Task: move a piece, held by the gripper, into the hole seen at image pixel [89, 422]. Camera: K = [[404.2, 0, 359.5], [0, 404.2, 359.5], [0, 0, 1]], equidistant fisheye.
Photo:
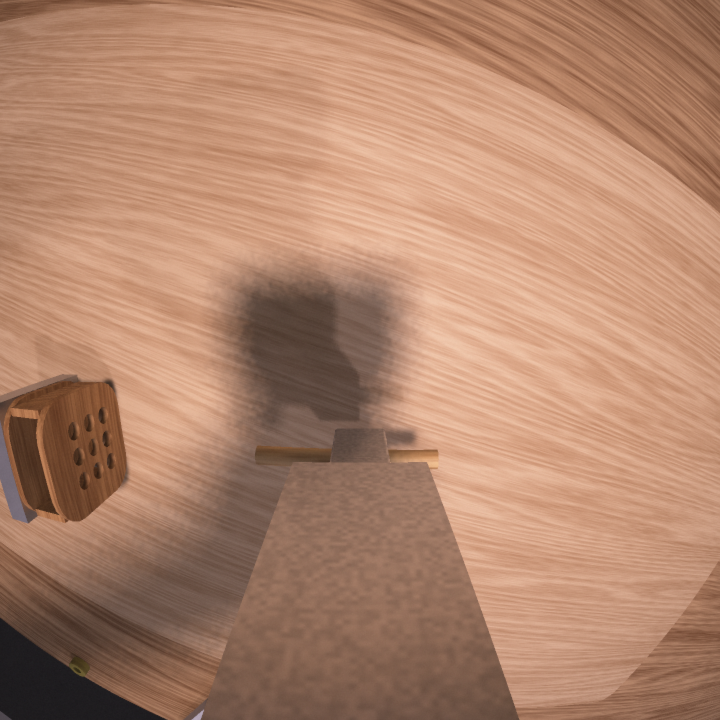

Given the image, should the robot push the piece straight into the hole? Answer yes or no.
No. Move the piece 6.8 mm toward the top of the picture and 7.0 mm to the far side. Then guide it straight in.
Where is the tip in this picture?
[257, 455]
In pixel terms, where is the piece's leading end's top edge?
[258, 445]
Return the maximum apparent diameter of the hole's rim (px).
18
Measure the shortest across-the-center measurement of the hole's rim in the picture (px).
10
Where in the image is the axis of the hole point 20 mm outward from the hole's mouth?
[130, 426]
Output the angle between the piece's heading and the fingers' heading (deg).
88
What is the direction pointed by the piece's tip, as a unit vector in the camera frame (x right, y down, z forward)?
[-1.00, -0.01, 0.03]
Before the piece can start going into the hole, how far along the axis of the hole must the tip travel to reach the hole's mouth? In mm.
71.0 mm
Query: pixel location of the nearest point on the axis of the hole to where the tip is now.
[263, 433]
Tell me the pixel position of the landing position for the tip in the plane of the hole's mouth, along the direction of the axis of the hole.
[77, 439]
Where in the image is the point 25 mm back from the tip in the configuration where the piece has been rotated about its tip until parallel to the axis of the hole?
[338, 457]
